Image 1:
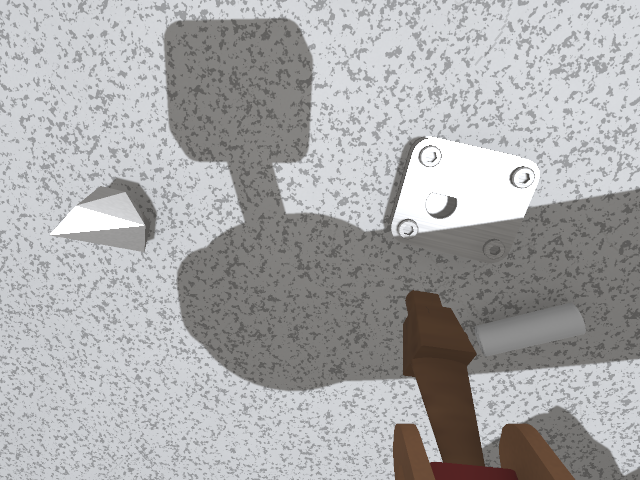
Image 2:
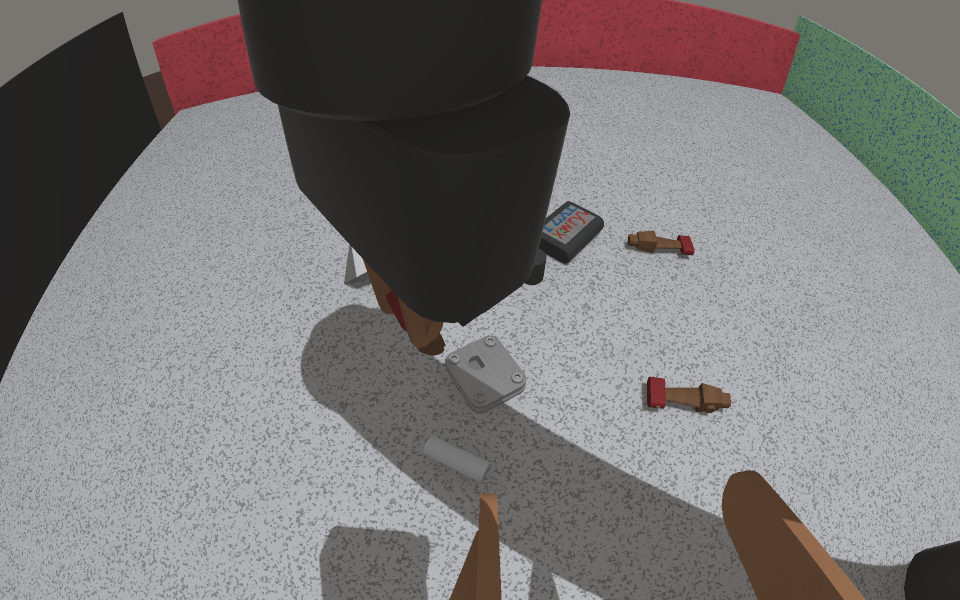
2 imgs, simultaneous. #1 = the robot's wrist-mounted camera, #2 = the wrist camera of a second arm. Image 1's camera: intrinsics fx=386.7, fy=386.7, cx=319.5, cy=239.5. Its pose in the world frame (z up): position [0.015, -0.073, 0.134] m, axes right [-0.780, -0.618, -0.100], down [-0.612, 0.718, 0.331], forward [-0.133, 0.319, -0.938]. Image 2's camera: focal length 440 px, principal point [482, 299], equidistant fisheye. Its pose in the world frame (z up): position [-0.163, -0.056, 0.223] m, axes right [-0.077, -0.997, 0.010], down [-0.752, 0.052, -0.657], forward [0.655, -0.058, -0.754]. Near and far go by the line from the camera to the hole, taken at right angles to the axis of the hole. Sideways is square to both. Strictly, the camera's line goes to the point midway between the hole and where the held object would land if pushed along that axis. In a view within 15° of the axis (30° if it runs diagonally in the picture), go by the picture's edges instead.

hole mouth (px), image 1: [441, 204]
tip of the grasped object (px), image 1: [421, 297]
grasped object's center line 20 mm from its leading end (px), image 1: [437, 361]
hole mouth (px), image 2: [477, 362]
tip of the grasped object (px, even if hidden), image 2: [437, 346]
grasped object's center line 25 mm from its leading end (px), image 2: [422, 331]
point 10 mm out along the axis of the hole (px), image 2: [477, 352]
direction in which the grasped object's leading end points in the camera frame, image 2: [0.19, 0.39, 0.90]
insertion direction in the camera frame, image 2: [-0.01, 0.66, 0.75]
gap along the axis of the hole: 26.7 mm
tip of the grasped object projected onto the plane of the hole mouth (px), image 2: [440, 373]
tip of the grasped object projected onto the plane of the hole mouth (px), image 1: [410, 261]

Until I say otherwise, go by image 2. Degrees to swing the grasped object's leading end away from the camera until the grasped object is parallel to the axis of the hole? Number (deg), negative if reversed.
-17

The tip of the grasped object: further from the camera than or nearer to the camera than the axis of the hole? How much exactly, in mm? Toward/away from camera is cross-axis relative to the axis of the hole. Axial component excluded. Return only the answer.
nearer, 6.0 mm

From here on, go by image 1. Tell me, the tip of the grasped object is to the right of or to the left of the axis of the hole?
left
